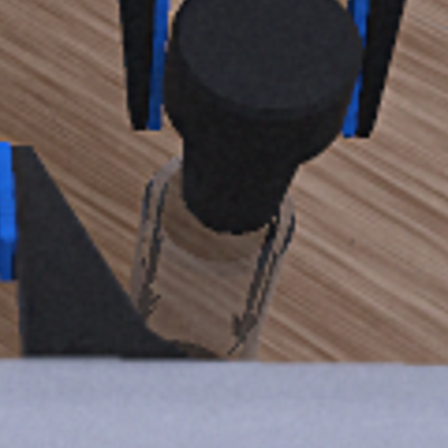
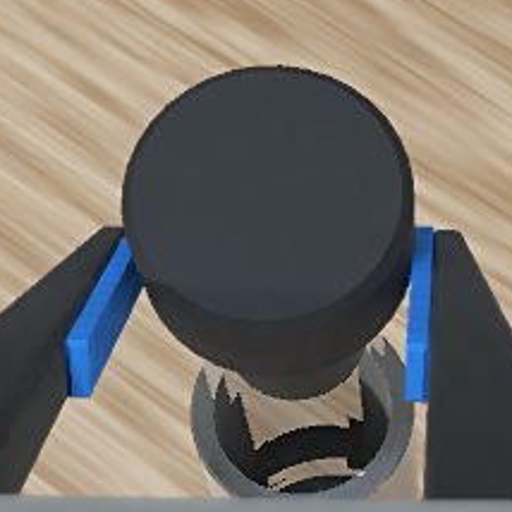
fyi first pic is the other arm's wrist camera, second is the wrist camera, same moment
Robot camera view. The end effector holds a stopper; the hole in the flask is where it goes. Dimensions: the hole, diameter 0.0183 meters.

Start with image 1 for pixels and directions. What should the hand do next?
Shift the stopper 1 mm left and 4 mm to the far side. Then push it straight in.
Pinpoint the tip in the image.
(231, 193)
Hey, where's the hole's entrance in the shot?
(219, 209)
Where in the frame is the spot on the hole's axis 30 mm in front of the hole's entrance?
(246, 94)
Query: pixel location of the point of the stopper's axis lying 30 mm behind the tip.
(261, 62)
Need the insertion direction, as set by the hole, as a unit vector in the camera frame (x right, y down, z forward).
[0.01, 0.53, 0.85]
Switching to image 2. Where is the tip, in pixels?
(295, 331)
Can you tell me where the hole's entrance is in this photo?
(302, 408)
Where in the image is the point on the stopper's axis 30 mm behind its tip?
(271, 215)
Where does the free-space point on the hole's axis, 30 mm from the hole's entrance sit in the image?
(281, 299)
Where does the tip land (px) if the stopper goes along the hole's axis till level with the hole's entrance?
(302, 371)
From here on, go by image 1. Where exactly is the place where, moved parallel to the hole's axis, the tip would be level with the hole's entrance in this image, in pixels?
(221, 233)
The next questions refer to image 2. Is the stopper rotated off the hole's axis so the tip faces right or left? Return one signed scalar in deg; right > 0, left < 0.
0.5
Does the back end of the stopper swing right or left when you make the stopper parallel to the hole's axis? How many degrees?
right, 0.5°
